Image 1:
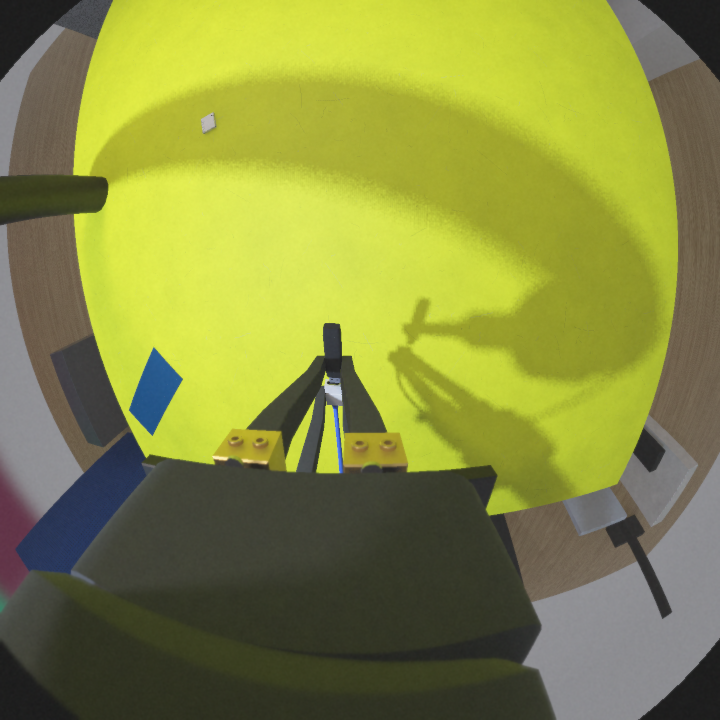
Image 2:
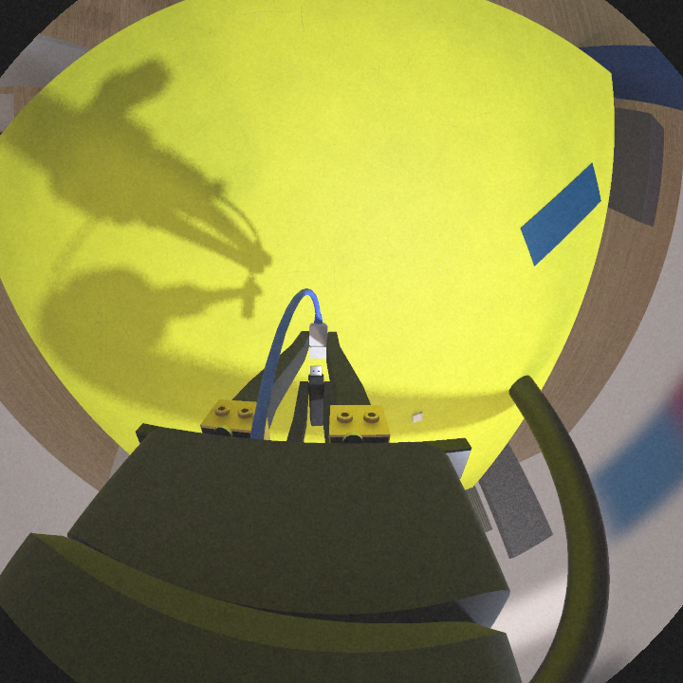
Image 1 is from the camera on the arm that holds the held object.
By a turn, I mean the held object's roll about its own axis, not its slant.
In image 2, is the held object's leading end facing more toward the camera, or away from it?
toward

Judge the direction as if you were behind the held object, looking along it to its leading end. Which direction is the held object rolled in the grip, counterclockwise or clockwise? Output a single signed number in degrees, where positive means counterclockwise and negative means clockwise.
-6
